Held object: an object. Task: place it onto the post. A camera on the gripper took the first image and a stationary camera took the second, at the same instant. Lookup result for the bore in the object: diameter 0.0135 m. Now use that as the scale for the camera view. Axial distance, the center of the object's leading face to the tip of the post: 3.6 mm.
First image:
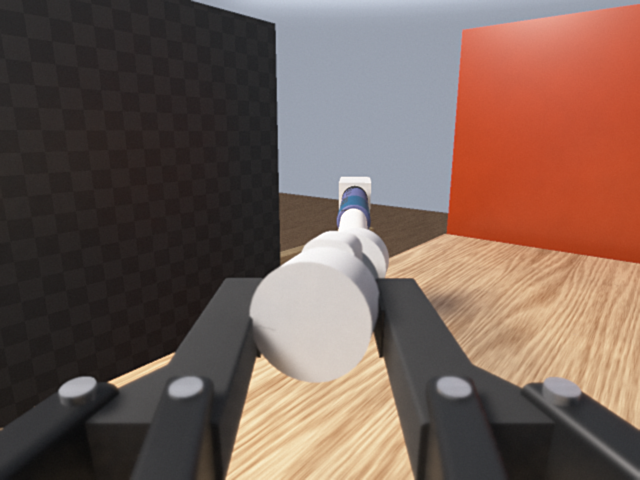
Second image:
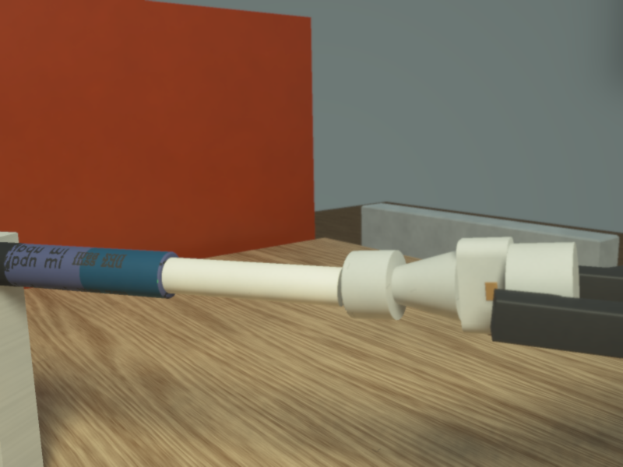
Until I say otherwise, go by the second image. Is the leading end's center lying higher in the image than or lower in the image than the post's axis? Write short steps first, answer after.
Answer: Leading end at (354, 284), post at (342, 287)
Gap along the axis ≈ 3.6 mm
Pushed straight on, it lands at (343, 283)
Its miss has a component of 3.3 px up in the image
Scale that way ≈ 3.04 px/mm
Offset = 3.3 / 3.04 = 1.1 mm
Answer: higher

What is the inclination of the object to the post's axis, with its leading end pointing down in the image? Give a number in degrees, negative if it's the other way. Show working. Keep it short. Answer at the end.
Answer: Leading end at (354, 284)
50 mm back along its center line: (512, 285)
If it were straight, that would be at (514, 295)
The difference has a component of 9.0 px up in the image
At about 3.36 px/mm, that's 9.0 / 3.36 = 2.7 mm
Its rear end leans asin(2.7 / 50) = 3° that way, so its leading end points down in the image
Answer: 3

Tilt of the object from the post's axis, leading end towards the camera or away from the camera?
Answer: away

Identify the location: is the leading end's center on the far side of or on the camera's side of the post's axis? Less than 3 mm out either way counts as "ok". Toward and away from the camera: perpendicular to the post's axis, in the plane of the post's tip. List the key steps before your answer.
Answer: The second image: leading end at (354, 284), post at (342, 287)
The first image: leading end at (356, 259), post at (352, 258)
Let g be the gap along the axis, d the offset away from the second image's camera, and s the offset downward in the second image
s ≈ -1.1 mm
In the second image it looks 3.8 mm out along the axis: 0.97 g + 0.25 d = 3.8
In the first image it looks 1.6 mm across the axis (right is positive): 0.97 d - 0.26 s = 1.6
Solving: g = 3.6 mm, d = 1.4 mm
Answer: ok
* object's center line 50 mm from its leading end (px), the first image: (326, 299)
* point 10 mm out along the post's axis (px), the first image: (352, 266)
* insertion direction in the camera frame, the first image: [0.08, -0.24, 0.97]
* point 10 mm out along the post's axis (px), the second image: (372, 289)
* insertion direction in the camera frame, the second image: [-0.95, -0.04, 0.31]
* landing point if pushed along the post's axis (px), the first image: (356, 256)
